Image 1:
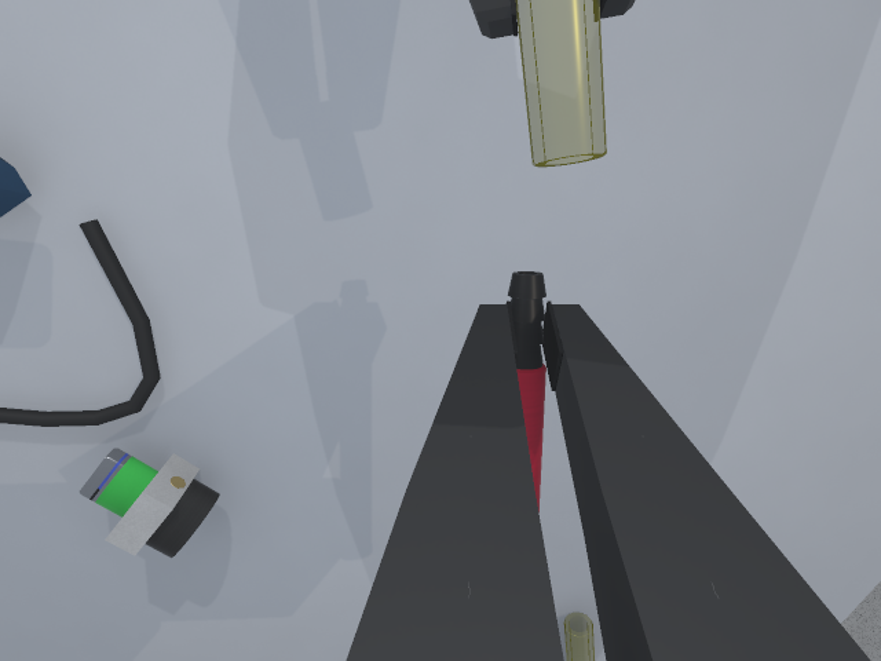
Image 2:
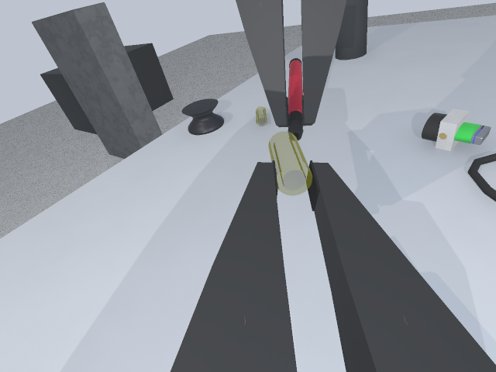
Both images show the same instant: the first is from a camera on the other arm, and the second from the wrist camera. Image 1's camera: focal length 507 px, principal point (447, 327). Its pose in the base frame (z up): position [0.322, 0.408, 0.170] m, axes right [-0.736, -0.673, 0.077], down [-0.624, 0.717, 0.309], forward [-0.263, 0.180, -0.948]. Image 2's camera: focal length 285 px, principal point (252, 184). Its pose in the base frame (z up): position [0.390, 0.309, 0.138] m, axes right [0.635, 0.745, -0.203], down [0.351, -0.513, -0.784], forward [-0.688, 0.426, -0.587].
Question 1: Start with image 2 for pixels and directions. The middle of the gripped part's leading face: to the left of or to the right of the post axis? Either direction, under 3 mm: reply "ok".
Left
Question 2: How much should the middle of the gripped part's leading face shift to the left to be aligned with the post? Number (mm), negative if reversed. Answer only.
-6.2
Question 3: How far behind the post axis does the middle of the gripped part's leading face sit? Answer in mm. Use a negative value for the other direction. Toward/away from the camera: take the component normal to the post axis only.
-9.9
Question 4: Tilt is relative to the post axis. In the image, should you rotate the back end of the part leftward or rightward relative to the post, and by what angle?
Leftward, 9°
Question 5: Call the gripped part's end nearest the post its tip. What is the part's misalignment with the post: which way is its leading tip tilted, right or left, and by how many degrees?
Left, 9 degrees
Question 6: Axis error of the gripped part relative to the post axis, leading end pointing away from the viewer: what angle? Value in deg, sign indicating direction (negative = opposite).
+10
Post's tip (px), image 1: (527, 273)
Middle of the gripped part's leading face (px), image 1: (569, 160)
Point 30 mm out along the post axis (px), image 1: (533, 129)
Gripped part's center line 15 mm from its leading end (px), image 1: (562, 73)
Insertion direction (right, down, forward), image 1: [0.00, 0.97, 0.24]
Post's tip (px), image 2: (295, 136)
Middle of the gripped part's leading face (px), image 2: (283, 144)
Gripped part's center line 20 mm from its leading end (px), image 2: (289, 164)
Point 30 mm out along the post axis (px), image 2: (295, 170)
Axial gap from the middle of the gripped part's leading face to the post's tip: 23.1 mm
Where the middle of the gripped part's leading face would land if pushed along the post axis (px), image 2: (284, 120)
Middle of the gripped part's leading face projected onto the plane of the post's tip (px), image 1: (562, 280)
